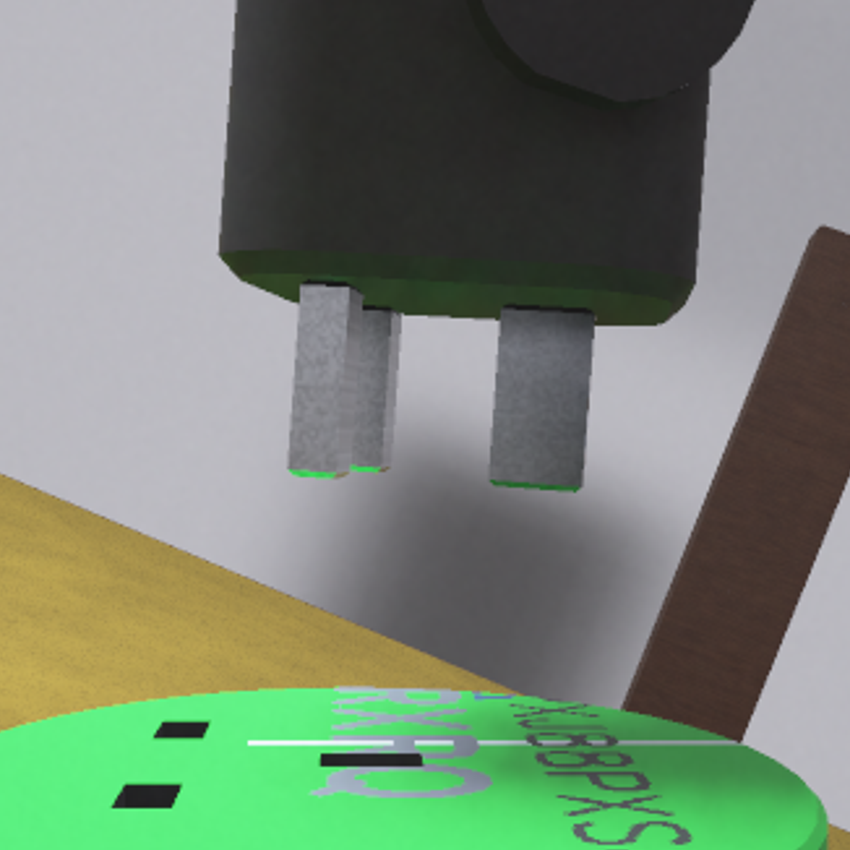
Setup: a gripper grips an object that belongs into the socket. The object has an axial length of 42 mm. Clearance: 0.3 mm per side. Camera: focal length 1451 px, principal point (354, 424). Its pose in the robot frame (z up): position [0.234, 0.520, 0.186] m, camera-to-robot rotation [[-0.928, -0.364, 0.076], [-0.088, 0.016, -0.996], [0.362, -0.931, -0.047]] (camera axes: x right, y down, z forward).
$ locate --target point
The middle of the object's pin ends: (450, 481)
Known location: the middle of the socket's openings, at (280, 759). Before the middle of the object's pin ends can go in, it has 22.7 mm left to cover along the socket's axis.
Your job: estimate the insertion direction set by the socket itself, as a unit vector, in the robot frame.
[-0.36, 0.00, -0.93]
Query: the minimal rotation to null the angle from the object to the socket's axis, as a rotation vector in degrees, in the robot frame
[-1, 4, 0]
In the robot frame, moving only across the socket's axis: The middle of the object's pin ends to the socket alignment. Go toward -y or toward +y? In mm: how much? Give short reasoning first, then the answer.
Move to the right ≈ -14.5 mm, along [-0.93, -0.08, 0.36]
Move away from the viewer ≈ -7.5 mm, along [0.07, -1.00, -0.03]
y: -14.5 × -0.08 + -7.5 × -1.0 = 8.7 mm
Final answer: +y, 8.7 mm
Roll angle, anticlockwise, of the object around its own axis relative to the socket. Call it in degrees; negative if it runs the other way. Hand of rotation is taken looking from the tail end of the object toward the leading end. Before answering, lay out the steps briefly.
Across its leading end, its midline runs from (322, 471) to (582, 492)
Matched to the socket, that would run from (319, 472) to (580, 491)
So it's rolled about 10° clockwise
Final answer: -10
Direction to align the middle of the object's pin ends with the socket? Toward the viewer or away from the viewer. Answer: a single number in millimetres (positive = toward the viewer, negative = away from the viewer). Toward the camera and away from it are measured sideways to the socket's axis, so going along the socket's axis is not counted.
7.5
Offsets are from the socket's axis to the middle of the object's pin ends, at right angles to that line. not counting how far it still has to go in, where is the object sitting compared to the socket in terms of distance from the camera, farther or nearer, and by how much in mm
farther, 7.5 mm
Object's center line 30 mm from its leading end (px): (474, 141)
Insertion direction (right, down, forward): [0.00, 1.00, 0.02]
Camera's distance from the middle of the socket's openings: 12.4 cm
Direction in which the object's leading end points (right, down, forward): [-0.07, 1.00, 0.00]
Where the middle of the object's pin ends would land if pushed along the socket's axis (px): (450, 739)
